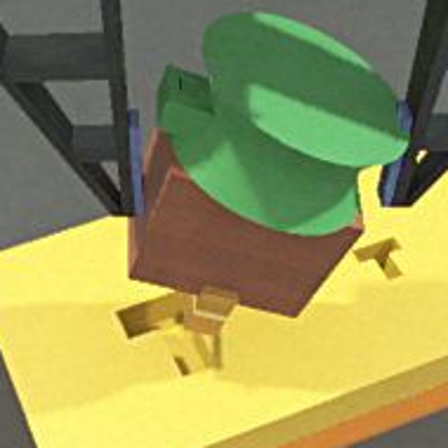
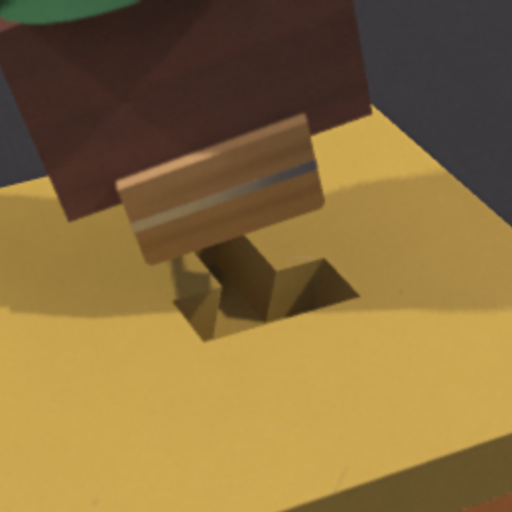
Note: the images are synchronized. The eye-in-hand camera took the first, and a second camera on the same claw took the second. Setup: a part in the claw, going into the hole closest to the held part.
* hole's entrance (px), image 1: [180, 332]
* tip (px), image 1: [197, 292]
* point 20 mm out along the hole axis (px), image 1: [177, 264]
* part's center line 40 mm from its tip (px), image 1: [292, 121]
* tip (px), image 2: [222, 188]
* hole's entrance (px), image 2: [239, 266]
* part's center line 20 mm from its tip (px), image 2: [177, 40]
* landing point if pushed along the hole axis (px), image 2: [210, 268]
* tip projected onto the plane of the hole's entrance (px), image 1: [197, 331]

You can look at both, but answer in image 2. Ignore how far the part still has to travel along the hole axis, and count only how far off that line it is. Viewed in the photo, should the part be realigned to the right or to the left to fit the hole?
Right

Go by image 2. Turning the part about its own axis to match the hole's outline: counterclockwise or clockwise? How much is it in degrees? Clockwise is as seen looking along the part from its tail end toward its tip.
counterclockwise, 21°

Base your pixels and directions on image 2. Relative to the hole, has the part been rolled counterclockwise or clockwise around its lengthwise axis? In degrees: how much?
clockwise, 21°

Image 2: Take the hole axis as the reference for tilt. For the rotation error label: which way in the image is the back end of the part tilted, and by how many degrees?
Left, 21°

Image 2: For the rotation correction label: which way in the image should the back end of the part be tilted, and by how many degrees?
Right, 21°

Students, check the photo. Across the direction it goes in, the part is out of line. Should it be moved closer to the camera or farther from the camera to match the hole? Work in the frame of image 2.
Farther

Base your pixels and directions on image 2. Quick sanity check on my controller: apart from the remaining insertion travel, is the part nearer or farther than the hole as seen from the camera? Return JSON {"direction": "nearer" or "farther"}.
{"direction": "nearer"}
